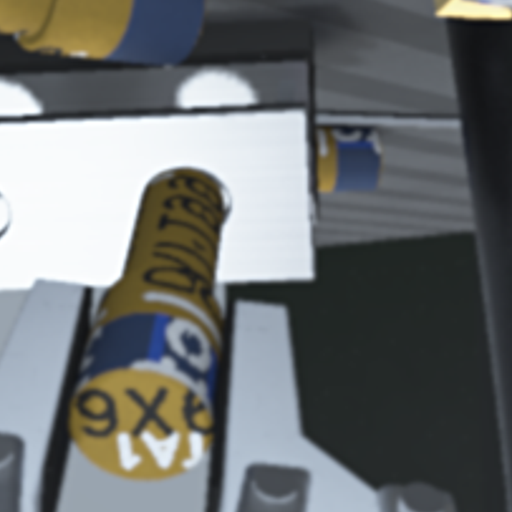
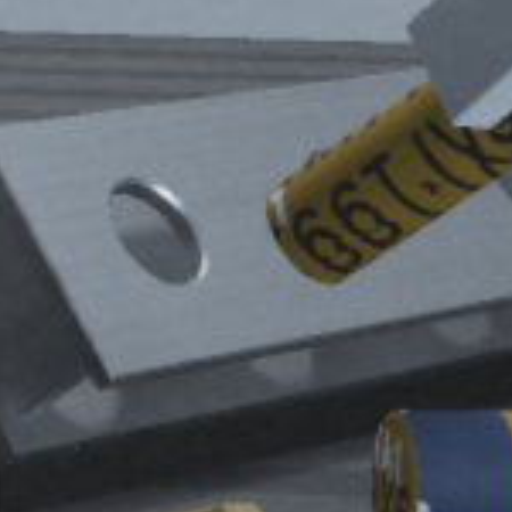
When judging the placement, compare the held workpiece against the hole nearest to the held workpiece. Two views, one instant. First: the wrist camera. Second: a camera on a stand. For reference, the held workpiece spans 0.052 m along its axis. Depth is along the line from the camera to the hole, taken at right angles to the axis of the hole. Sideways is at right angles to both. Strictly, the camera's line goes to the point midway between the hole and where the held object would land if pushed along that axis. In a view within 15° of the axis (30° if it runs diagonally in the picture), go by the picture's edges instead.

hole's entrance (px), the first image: (188, 203)
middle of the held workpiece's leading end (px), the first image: (182, 205)
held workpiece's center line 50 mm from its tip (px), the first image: (141, 420)
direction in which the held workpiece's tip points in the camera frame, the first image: [0.06, -0.53, 0.84]
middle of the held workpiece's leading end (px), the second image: (309, 233)
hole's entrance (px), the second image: (158, 231)
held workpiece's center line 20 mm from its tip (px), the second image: (440, 143)
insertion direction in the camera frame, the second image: [-0.53, 0.51, 0.68]
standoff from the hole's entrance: 19 mm
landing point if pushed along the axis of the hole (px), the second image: (196, 319)
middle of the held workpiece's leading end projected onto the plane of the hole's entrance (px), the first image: (192, 142)

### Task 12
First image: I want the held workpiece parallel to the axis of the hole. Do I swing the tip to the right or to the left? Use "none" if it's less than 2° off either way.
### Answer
none

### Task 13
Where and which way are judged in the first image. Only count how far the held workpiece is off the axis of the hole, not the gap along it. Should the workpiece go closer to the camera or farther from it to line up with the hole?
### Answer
Farther

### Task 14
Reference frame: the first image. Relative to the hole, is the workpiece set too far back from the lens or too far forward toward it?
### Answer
Too far forward toward the lens, 12 mm.

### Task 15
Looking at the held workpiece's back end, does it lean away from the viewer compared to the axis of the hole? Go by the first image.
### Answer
no

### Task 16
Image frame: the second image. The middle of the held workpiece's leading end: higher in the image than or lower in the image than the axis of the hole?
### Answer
lower

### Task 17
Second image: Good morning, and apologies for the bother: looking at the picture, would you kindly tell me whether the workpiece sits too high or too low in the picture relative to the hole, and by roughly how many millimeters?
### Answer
Too low, by 11 mm

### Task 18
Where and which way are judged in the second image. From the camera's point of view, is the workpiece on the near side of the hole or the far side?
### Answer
The near side.

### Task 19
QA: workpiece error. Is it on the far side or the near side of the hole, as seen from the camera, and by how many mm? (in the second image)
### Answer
Near side, 5 mm
